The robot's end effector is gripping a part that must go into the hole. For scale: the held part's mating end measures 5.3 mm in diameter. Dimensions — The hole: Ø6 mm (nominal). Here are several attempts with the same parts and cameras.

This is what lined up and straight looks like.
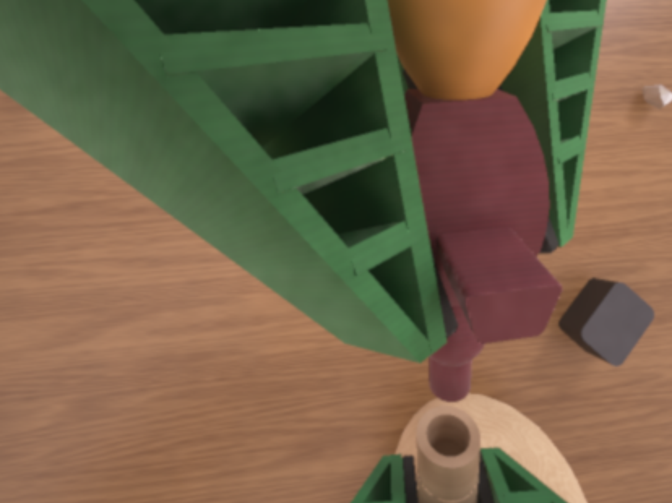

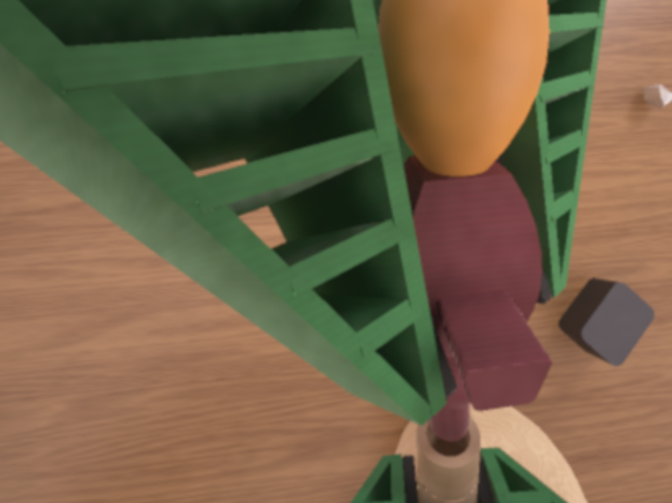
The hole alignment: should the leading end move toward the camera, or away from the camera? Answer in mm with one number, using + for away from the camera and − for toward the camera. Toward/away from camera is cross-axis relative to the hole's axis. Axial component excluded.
+0.2

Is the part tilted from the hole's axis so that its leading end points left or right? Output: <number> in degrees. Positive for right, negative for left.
0
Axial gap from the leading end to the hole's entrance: 2.7 mm

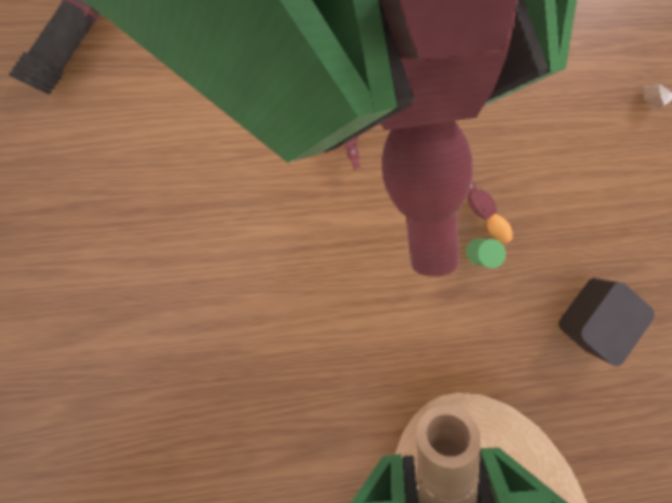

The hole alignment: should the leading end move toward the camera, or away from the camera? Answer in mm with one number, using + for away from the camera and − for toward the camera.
+0.8

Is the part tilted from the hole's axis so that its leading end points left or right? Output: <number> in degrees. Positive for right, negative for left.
+5
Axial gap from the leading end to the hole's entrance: 28.4 mm

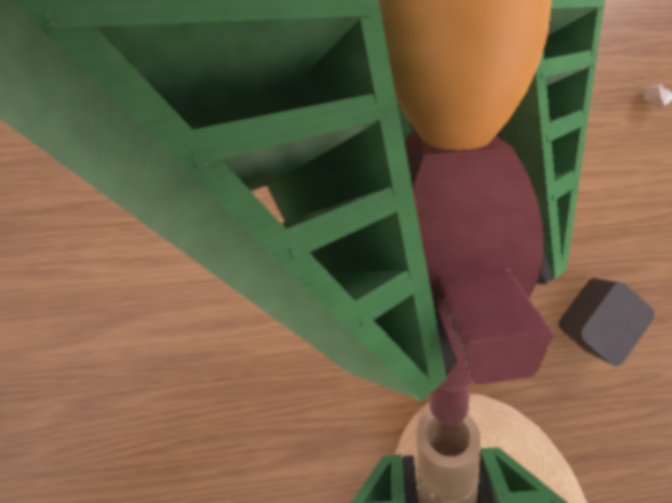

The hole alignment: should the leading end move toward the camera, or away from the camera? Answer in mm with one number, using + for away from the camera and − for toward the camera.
-0.4

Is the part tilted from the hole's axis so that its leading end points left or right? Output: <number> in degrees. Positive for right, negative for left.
0
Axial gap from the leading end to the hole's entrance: 5.0 mm

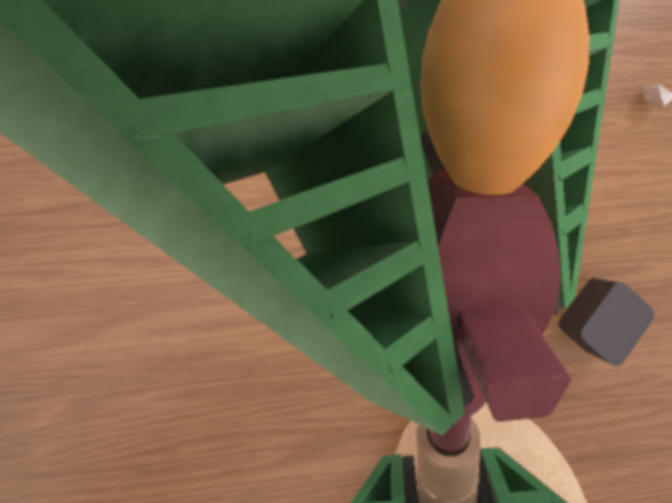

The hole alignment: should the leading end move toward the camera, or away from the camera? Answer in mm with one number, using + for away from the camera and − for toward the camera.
0.0

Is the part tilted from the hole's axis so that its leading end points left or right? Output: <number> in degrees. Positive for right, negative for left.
-4
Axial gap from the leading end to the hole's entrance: 0.4 mm

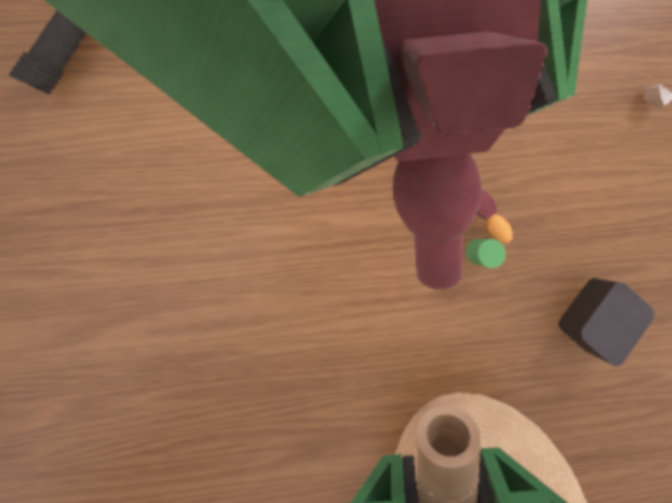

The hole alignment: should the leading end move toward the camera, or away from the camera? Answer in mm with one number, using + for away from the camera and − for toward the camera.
-0.8

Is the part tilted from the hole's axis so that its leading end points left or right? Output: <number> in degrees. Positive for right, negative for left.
+2
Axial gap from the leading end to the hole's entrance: 25.8 mm

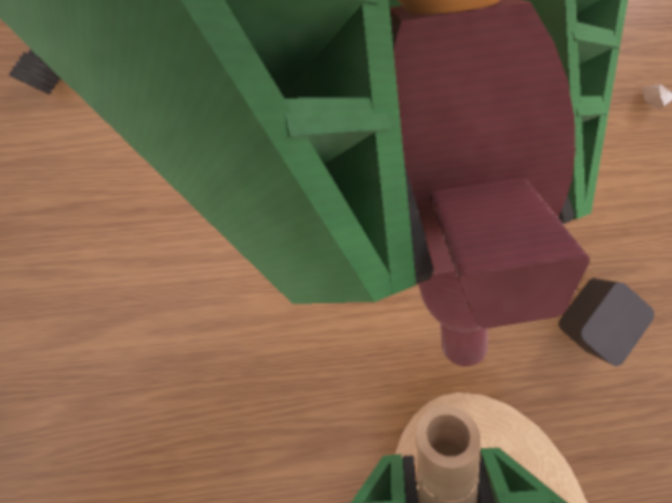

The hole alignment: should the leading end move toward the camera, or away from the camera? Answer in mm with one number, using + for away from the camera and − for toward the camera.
+1.0

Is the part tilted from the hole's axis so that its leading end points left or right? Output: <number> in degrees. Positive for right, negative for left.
+3
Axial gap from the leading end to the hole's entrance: 17.1 mm
